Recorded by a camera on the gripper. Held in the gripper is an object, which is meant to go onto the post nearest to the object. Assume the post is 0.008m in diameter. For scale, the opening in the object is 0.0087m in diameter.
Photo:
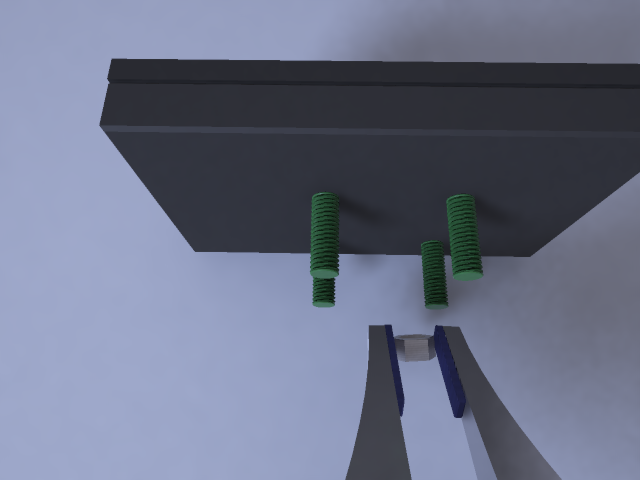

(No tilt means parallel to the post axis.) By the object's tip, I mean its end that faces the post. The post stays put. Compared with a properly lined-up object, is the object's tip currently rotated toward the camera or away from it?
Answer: The tip is rotated 17.0° toward the camera.

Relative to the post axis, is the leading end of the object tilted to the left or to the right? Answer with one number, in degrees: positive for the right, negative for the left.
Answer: -0.7

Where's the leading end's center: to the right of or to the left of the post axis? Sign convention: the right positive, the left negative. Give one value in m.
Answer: -0.0086

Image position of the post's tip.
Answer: (436, 307)

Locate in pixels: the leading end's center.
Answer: (412, 336)

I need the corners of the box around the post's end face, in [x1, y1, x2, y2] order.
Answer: [425, 304, 448, 309]

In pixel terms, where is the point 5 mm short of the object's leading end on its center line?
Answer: (413, 352)

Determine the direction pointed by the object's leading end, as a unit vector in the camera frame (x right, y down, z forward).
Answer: [-0.06, -1.00, 0.08]

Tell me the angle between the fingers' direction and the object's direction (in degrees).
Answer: 55.7°

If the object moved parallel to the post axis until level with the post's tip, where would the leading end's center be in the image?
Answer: (410, 307)
